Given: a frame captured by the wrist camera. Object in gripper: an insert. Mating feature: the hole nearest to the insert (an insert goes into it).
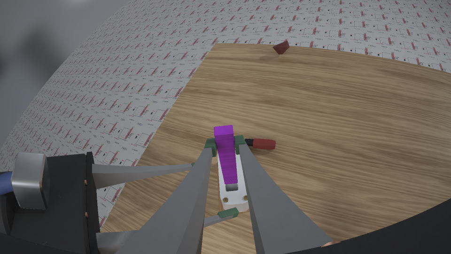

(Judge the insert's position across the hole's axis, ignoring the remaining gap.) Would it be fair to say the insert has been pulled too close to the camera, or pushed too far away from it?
pulled
